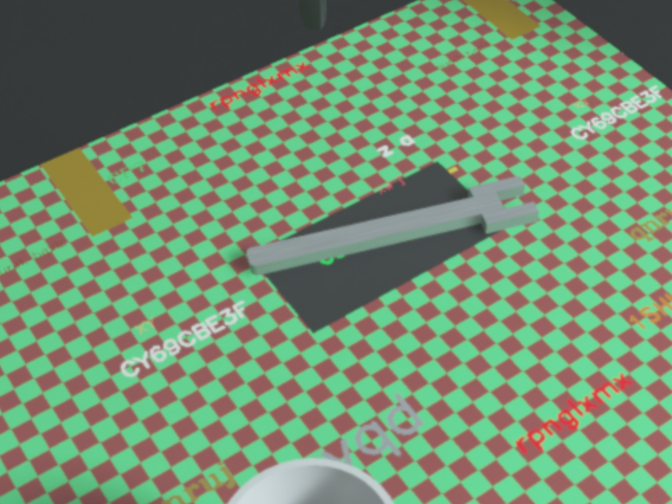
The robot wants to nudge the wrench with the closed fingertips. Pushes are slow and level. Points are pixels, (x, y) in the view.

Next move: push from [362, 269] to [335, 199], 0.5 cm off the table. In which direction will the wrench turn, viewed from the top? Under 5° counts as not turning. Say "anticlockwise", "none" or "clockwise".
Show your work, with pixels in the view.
In the view, it goes mostly up.
The center of mass is at [405, 226].
The push's line passes left of the center of mass.
Pushing up, left of the center of mass, turns it clockwise.
Answer: clockwise
